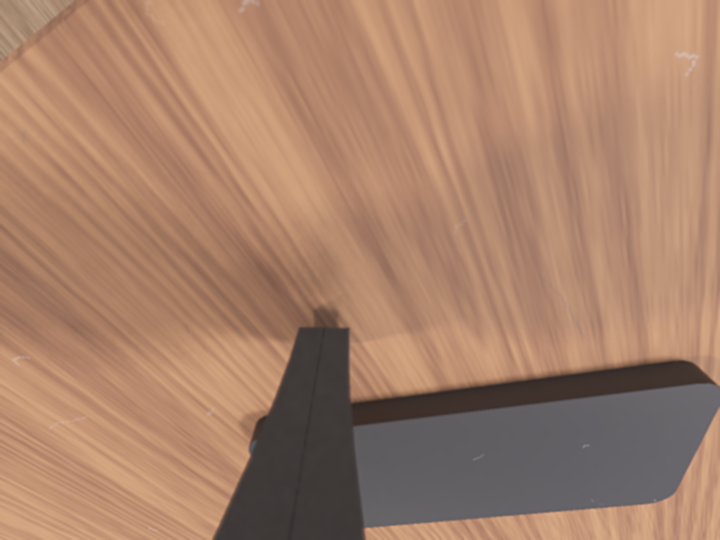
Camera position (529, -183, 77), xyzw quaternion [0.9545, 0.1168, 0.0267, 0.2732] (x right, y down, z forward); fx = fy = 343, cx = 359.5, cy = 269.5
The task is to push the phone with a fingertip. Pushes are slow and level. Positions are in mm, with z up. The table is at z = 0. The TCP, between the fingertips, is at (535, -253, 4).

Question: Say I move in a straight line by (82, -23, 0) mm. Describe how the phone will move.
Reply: It slides, and turns clockwise by about 20° (seen from above).
